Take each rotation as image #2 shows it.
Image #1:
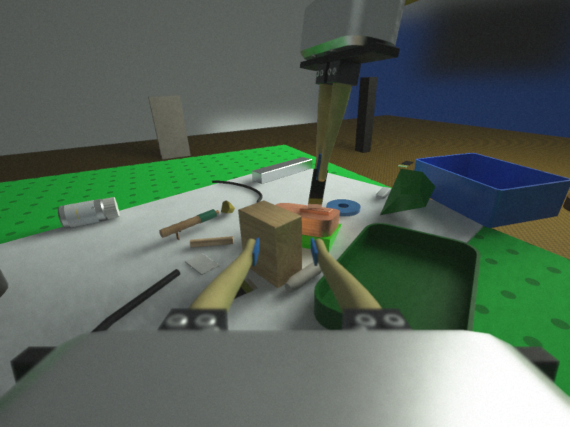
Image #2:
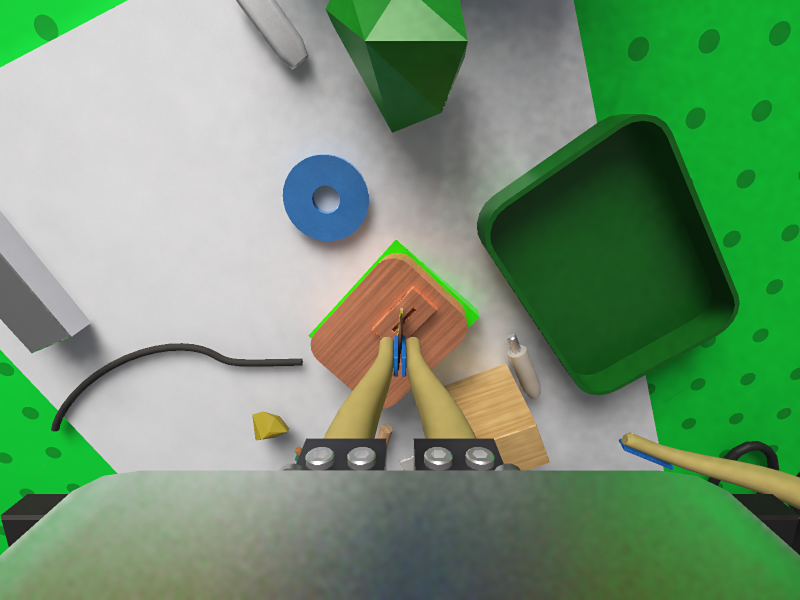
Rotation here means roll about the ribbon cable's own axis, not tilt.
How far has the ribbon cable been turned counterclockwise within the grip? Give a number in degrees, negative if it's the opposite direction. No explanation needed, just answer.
-6
